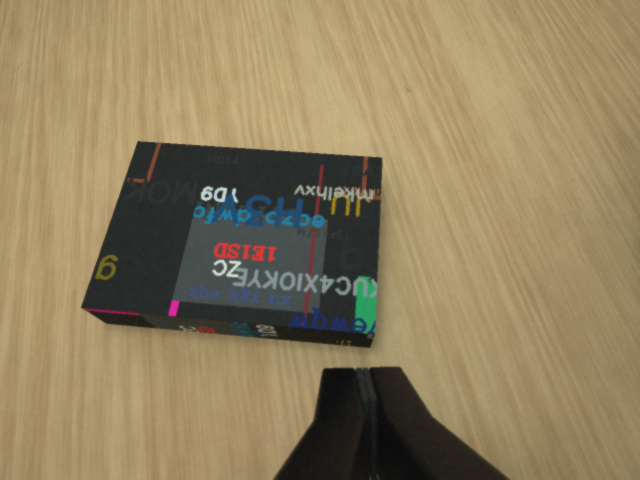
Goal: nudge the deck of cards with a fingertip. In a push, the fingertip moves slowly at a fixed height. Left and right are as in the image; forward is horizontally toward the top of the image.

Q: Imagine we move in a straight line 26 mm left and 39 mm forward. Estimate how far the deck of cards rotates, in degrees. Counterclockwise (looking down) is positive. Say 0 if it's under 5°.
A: 7

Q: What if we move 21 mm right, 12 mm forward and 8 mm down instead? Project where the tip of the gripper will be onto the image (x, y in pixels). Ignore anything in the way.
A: [425, 364]

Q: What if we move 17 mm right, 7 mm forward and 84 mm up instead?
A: [534, 265]

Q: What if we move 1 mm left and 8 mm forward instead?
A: [357, 373]
